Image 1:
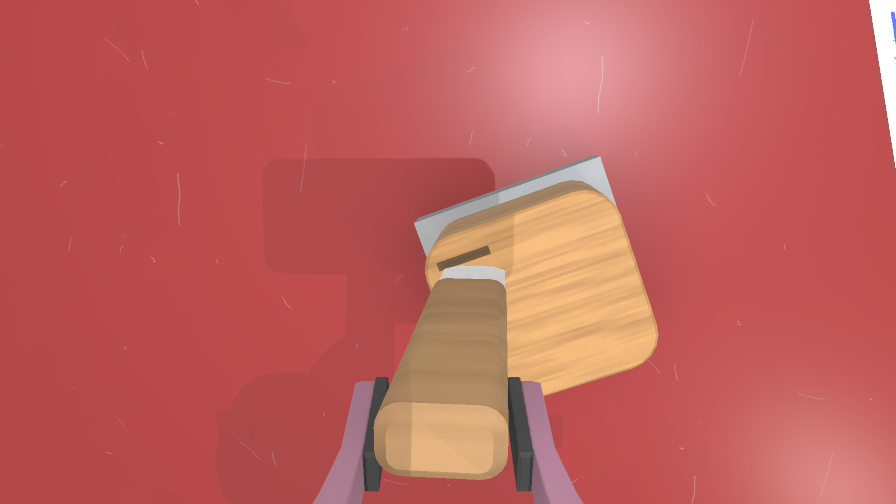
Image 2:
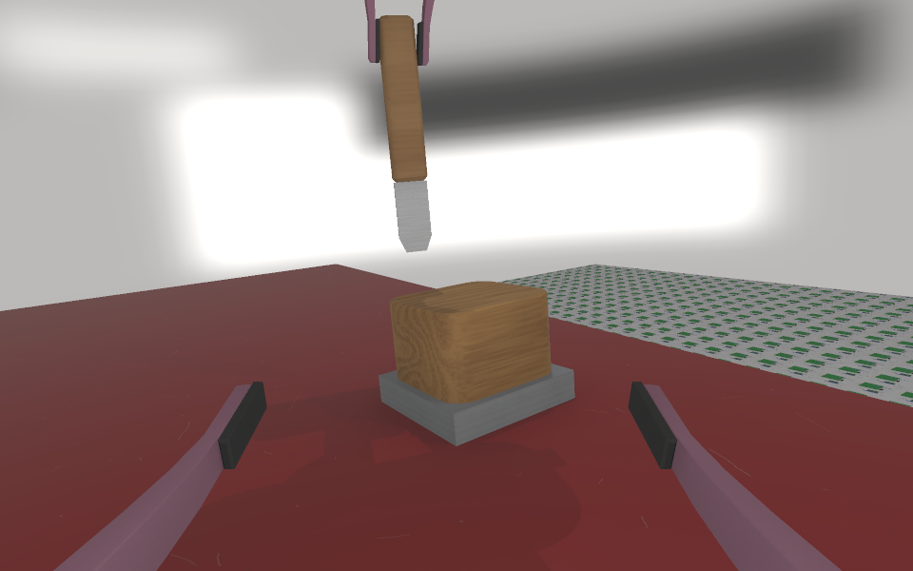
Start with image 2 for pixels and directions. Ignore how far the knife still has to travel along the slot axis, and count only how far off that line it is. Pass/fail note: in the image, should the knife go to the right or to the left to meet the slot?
To the left
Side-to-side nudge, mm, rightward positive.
-4.6 mm
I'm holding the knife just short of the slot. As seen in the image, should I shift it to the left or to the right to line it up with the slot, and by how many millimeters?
To the left, 4.6 mm
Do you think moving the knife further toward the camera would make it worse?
No
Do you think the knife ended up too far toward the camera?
No
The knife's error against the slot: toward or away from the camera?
Away
